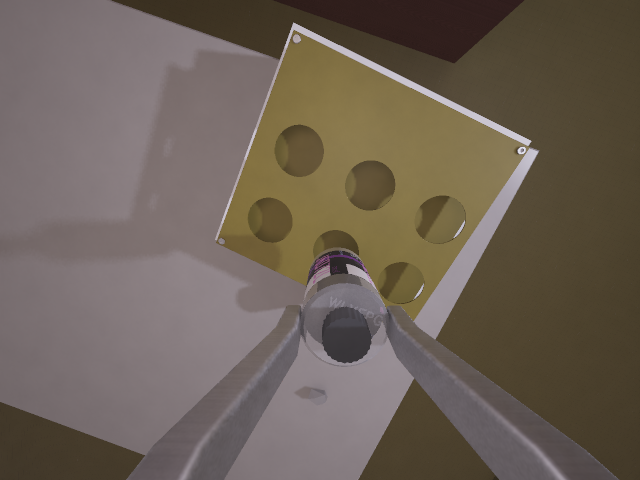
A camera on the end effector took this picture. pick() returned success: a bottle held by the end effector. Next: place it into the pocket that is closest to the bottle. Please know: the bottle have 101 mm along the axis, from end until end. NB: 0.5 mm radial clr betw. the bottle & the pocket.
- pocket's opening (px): (335, 252)
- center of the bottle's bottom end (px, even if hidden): (337, 274)
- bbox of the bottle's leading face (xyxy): [311, 249, 362, 298]
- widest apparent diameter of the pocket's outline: 46 px
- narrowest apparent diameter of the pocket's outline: 43 px
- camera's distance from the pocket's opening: 29.0 cm
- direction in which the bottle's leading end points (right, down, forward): [0.02, -0.18, 0.98]
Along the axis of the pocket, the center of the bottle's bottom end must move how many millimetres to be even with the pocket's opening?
Hard to tell from this far: roughly 51 to 81 mm. A closer look would settle it.
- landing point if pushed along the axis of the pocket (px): (340, 250)
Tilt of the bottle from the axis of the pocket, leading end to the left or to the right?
left
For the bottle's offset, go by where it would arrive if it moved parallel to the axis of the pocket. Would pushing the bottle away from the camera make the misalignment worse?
No
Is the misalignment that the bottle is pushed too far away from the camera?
No
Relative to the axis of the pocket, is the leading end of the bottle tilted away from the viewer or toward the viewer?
away
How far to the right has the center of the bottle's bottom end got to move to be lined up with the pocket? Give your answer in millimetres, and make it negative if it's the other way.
-4.5
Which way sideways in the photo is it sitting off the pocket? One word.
right
